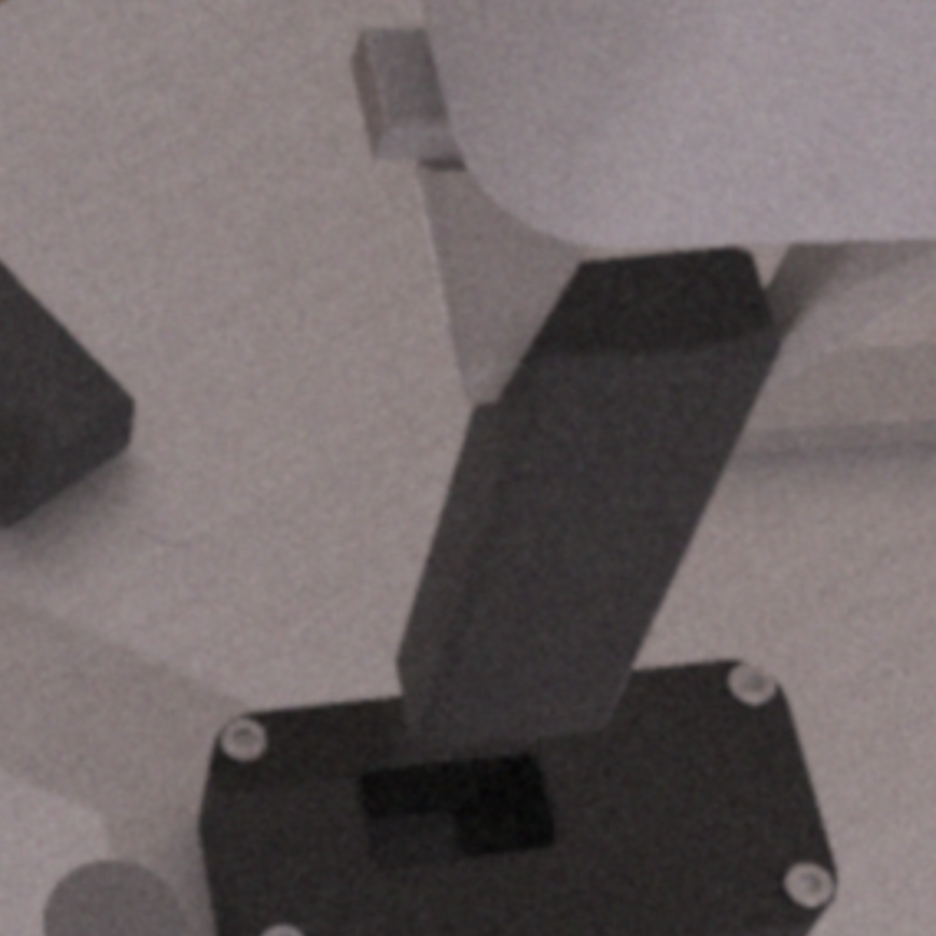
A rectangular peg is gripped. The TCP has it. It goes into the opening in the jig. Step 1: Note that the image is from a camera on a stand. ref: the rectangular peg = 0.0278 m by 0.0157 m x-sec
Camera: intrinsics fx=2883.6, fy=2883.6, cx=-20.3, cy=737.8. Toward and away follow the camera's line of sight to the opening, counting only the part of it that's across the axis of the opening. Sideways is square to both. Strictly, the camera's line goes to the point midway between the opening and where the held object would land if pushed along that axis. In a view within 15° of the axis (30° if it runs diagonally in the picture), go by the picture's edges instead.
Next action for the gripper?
It's lined up and straight, so guide it straight in.

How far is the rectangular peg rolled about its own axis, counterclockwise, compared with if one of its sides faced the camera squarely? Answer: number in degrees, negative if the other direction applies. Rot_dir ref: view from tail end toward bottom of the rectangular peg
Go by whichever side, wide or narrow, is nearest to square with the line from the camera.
30
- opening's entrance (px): (457, 806)
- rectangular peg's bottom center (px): (501, 689)
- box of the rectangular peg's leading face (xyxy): [391, 630, 611, 751]
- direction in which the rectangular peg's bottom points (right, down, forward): [-0.02, 0.45, 0.89]
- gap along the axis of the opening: 38.0 mm
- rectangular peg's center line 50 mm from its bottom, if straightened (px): (571, 502)
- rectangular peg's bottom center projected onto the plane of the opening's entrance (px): (457, 806)
